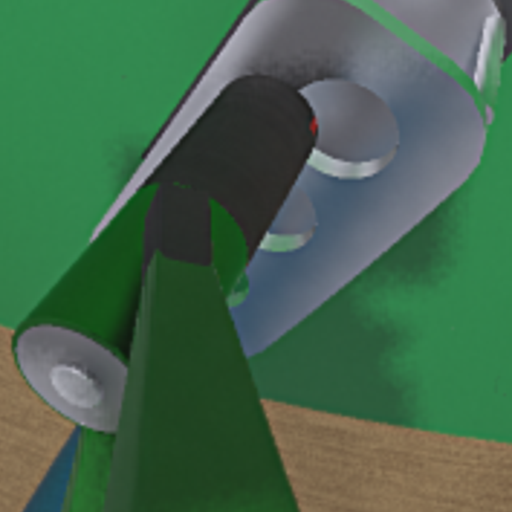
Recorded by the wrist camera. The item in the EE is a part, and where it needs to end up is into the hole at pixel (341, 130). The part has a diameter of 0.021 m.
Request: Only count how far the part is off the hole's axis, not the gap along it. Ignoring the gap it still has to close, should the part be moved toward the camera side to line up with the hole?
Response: Yes
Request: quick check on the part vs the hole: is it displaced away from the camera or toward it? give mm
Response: away from the camera, 6 mm
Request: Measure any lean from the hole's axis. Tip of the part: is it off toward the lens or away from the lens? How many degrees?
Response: Away from the lens, 4°
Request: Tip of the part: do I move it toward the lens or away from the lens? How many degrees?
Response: Toward the lens, 4°
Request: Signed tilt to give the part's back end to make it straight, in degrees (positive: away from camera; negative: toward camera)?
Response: +4°
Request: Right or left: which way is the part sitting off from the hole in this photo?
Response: left
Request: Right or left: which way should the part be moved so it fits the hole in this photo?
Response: right
